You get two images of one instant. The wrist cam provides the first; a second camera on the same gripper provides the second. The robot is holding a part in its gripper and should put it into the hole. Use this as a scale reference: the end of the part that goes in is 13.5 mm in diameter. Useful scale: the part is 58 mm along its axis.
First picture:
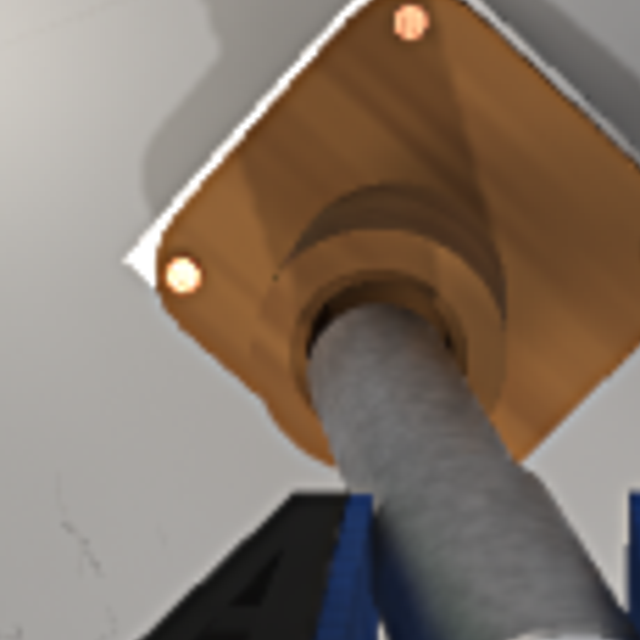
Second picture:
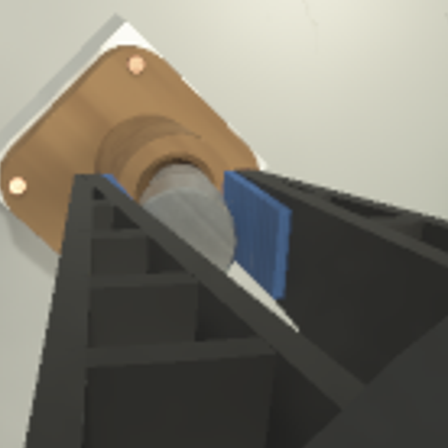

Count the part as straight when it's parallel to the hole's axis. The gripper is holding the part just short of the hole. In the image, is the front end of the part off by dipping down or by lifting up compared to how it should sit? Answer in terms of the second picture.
down

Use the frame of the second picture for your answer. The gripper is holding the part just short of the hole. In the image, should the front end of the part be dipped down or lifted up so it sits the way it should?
up

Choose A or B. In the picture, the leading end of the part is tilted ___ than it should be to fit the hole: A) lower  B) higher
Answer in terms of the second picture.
A

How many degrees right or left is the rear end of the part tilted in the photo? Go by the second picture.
16° left.

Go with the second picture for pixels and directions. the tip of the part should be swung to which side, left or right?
left
